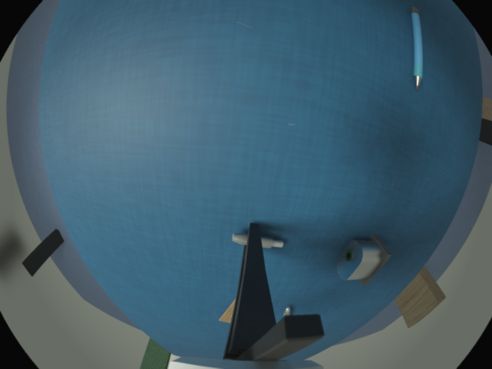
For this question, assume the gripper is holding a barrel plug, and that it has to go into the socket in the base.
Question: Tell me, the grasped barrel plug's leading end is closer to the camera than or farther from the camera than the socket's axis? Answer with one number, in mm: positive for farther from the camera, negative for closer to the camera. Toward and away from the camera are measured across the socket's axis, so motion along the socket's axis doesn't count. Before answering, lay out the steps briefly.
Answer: Leading end at [282, 244], socket at [348, 255]
Gap along the axis ≈ 64.1 mm
Pushed straight in, it lands at [344, 250]
Its miss has a component of 4.2 px farther from the camera
Scale that way ≈ 0.65 px/mm
Offset = 4.2 / 0.65 = 6.5 mm
Answer: 6.5

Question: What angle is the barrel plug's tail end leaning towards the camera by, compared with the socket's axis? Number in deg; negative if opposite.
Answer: 10

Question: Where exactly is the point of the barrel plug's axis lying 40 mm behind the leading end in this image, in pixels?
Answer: [234, 237]

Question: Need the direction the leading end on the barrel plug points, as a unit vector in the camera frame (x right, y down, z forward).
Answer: [0.95, 0.23, 0.23]
